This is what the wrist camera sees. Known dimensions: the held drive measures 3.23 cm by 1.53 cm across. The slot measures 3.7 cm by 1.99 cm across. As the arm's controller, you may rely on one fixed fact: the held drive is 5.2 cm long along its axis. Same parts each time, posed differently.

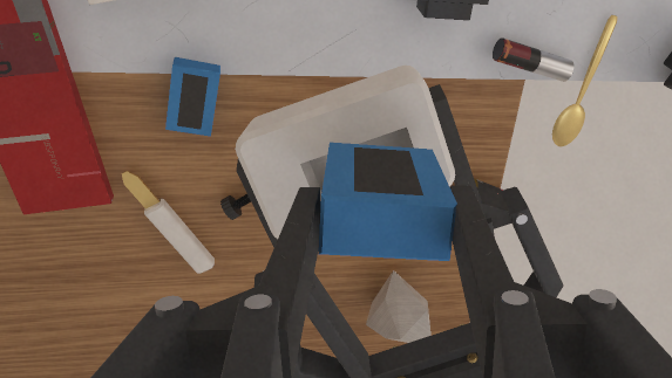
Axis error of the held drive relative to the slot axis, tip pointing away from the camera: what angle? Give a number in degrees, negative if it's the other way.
0.0

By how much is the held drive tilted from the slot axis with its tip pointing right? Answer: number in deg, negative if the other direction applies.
0.0

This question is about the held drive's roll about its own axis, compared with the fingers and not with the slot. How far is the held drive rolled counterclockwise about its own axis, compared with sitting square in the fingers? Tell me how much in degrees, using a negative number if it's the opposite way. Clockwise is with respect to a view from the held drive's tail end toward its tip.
-5.4

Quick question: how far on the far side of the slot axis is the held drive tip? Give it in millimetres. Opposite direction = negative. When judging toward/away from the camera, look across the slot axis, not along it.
-4

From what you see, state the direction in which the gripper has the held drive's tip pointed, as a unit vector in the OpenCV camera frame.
[-0.06, -0.33, 0.94]

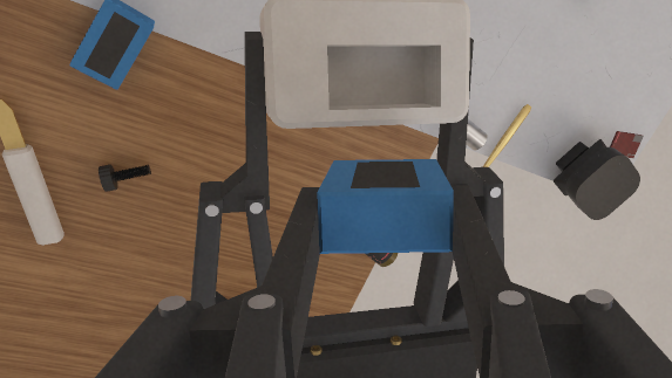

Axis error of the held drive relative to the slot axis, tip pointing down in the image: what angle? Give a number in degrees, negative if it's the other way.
0.1

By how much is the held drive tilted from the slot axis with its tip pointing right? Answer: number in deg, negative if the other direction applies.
13.6

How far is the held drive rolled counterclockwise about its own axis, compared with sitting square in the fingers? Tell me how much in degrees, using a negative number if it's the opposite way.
0.0

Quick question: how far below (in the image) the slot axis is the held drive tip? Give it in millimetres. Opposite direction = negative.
33

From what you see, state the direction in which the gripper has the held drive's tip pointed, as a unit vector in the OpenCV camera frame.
[-0.02, -0.21, 0.98]

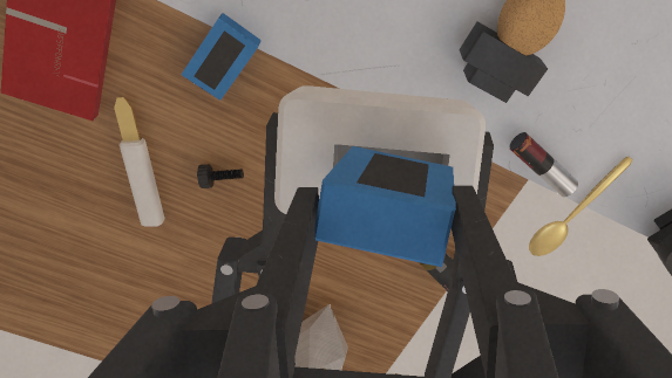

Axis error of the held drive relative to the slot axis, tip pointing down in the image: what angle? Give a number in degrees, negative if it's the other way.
0.5

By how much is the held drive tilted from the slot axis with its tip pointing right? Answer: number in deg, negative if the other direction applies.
5.2

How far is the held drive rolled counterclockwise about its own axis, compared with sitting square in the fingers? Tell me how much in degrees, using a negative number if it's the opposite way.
-11.7

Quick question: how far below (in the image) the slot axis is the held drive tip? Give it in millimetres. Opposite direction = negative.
-1

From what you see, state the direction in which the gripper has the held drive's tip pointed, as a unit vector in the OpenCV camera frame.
[0.08, -0.25, 0.97]

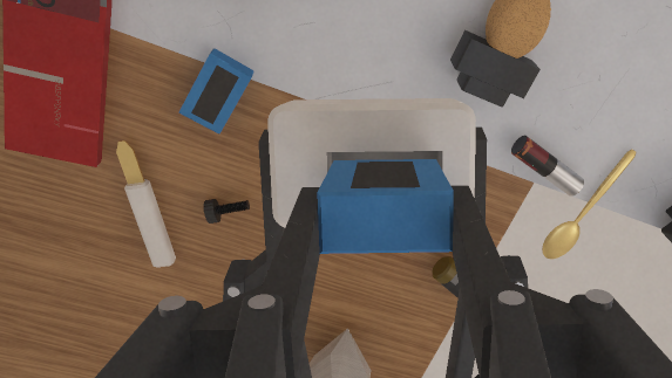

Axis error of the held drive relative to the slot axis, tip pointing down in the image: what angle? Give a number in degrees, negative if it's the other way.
0.0

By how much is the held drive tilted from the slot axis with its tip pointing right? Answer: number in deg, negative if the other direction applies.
0.0

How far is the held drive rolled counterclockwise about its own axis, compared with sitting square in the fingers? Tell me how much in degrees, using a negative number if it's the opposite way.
0.0

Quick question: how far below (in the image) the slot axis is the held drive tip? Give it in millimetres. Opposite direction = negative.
0

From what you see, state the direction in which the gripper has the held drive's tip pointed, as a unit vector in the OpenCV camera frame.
[-0.02, -0.21, 0.98]

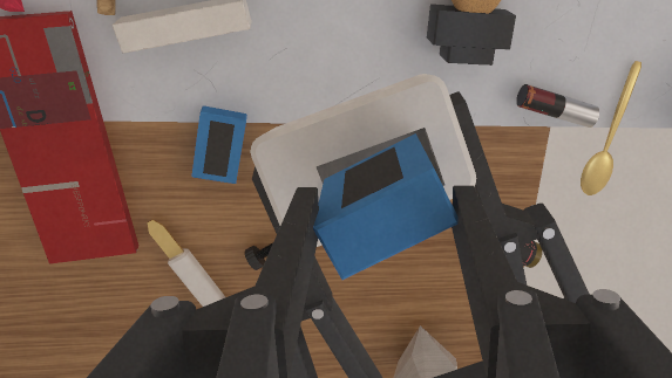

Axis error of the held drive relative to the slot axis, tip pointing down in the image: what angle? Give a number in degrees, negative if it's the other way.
-3.0

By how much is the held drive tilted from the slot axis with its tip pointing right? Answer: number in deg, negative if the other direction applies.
-2.0

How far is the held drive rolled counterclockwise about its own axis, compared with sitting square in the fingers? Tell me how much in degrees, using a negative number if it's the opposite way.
25.9

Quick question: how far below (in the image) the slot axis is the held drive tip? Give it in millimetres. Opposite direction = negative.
0

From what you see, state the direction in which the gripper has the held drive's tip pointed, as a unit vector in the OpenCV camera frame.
[-0.05, -0.26, 0.96]

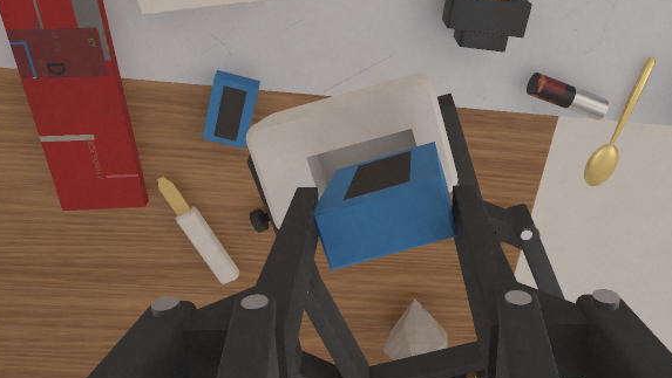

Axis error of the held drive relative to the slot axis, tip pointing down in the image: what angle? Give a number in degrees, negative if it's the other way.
1.0

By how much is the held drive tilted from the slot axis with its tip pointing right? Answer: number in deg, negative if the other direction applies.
0.3

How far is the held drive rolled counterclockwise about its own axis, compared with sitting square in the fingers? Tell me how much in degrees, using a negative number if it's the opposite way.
16.2

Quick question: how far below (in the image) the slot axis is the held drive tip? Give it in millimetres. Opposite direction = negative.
-1

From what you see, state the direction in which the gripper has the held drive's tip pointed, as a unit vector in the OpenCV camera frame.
[0.03, -0.26, 0.97]

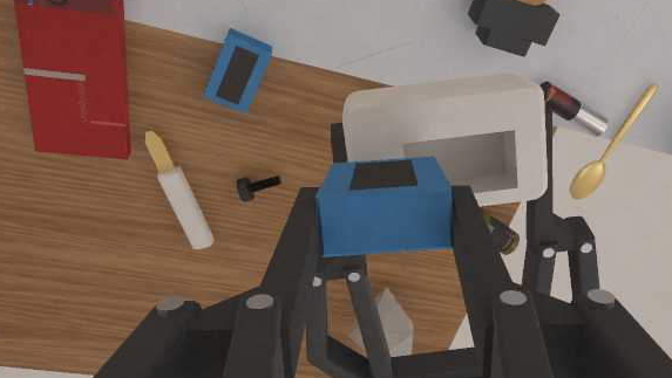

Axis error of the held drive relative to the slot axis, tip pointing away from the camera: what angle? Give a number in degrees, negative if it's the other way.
5.3

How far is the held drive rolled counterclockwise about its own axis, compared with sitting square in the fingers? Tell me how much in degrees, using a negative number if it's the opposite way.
3.2

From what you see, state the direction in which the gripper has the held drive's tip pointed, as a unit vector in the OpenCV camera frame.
[-0.02, -0.21, 0.98]

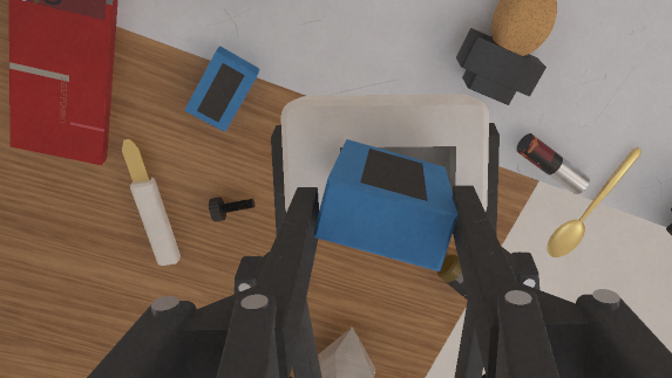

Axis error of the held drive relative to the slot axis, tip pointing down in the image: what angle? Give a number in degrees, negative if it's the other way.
-3.8

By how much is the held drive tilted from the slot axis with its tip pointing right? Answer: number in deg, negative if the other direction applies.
1.8

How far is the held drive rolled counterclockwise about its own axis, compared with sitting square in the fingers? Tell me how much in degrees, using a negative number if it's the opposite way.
-16.6

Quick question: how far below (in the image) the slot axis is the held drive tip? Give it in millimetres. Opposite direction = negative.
-1

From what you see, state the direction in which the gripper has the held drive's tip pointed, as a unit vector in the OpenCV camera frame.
[0.01, -0.28, 0.96]
